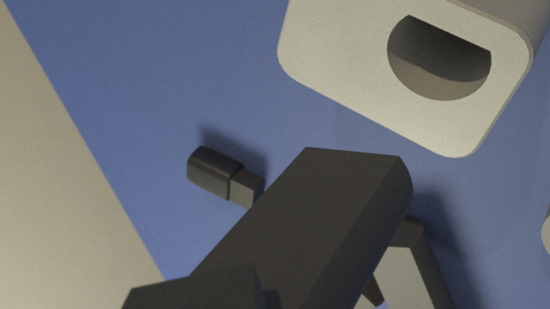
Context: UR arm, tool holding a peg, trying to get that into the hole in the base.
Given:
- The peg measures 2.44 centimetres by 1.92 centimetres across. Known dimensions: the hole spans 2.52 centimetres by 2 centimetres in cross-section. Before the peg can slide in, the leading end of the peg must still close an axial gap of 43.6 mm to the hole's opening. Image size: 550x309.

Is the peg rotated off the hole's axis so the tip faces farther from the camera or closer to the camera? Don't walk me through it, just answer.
Farther
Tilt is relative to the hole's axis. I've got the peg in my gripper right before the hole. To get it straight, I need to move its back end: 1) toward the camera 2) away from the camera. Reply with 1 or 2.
2
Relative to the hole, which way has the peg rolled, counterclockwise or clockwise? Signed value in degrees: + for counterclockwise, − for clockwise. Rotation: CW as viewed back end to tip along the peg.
+28
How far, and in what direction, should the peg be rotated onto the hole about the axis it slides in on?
28 degrees clockwise
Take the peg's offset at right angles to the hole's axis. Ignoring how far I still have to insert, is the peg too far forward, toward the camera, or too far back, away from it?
It's too far back.
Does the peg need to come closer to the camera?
Yes.
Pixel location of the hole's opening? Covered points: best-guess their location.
(436, 56)
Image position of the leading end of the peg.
(354, 180)
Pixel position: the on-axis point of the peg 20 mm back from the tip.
(313, 236)
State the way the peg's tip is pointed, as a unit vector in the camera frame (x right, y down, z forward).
[0.53, -0.44, 0.72]
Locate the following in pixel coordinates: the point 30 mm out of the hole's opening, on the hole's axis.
(392, 121)
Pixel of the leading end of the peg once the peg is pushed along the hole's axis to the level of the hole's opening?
(423, 78)
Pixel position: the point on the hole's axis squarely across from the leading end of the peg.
(368, 157)
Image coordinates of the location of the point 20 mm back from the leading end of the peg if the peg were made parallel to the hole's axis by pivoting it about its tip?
(310, 244)
